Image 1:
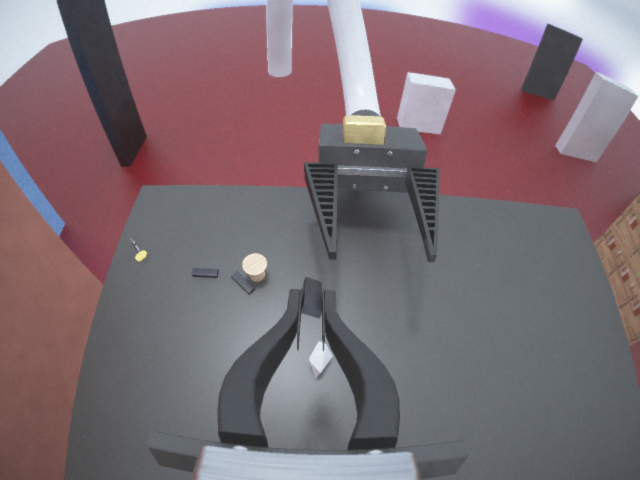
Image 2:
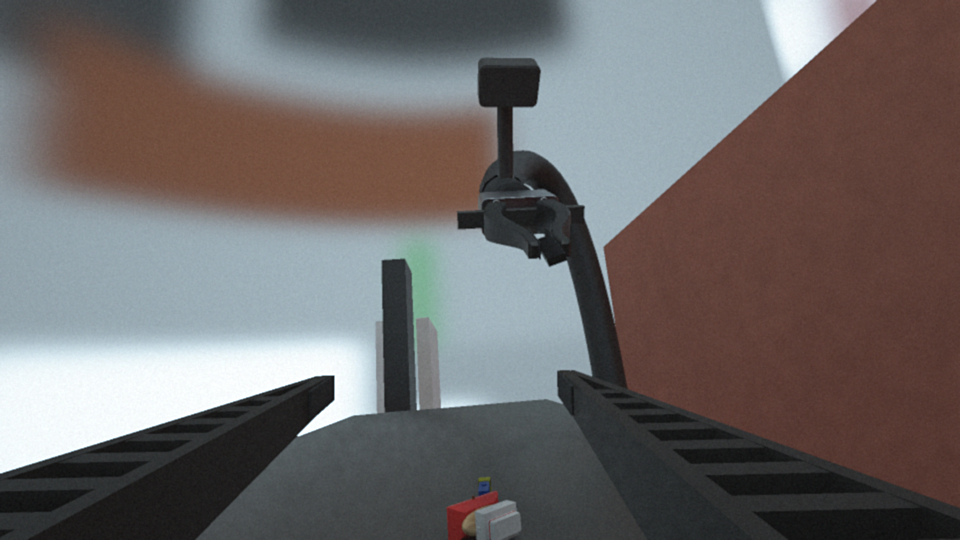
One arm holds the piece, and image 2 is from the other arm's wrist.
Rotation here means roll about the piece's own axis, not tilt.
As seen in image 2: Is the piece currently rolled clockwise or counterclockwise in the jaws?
counterclockwise
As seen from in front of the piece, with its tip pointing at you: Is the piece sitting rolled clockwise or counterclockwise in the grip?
counterclockwise
